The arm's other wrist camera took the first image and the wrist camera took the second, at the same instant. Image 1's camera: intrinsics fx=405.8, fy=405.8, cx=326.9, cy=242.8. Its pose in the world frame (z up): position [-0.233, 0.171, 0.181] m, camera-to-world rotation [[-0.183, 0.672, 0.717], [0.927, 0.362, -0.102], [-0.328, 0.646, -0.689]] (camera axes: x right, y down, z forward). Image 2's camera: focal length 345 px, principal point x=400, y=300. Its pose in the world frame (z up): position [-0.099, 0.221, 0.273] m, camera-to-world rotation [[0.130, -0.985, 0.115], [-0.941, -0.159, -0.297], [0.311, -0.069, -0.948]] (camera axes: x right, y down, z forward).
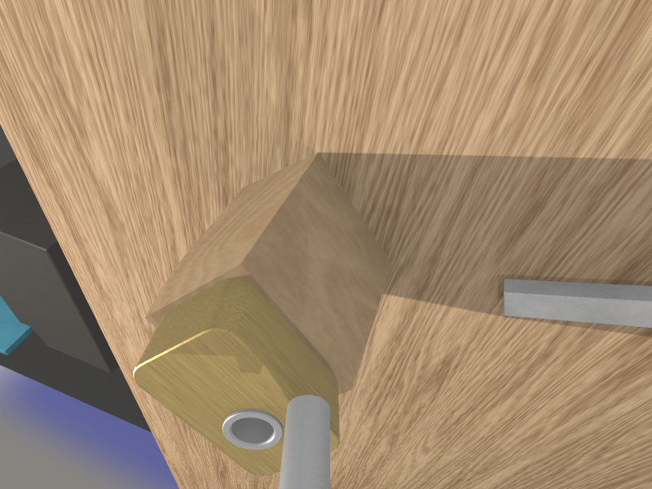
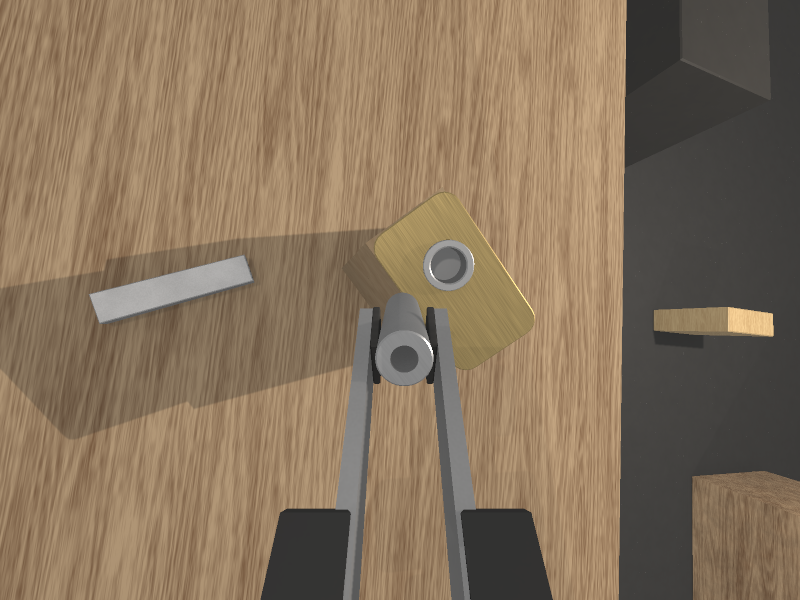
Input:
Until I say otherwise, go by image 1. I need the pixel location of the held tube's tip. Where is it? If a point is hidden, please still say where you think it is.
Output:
x=308, y=409
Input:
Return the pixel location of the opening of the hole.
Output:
x=252, y=432
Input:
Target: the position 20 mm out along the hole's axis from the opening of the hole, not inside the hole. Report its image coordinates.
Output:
x=243, y=483
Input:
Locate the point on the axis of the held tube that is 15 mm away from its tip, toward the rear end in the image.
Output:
x=306, y=447
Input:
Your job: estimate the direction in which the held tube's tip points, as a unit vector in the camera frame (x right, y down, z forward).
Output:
[0.01, -0.51, 0.86]
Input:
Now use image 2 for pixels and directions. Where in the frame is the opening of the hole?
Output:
x=448, y=265
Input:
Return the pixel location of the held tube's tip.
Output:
x=402, y=309
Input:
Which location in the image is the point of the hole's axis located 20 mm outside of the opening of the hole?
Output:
x=455, y=268
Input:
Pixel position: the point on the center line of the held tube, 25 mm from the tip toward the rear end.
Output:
x=402, y=320
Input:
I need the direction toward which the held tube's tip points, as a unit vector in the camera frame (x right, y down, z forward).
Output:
[0.00, -0.16, 0.99]
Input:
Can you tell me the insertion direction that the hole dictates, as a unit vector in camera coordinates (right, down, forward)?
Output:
[0.00, -0.16, 0.99]
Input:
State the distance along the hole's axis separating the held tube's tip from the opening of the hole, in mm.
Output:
3.4
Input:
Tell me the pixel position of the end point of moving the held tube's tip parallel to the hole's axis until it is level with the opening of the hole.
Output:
x=402, y=307
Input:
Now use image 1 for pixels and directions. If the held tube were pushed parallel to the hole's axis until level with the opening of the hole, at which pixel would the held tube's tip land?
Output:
x=308, y=401
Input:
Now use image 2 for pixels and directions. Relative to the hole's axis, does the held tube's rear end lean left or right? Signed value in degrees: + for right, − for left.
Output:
0
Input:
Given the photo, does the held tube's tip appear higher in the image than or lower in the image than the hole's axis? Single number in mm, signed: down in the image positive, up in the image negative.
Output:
20.0
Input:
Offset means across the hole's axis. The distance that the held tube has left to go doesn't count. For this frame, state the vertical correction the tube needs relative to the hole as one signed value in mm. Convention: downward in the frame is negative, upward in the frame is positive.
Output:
+20.0 mm
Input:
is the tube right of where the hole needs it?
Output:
no
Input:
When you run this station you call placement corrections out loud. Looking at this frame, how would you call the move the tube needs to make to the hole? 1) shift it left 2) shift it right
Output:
2
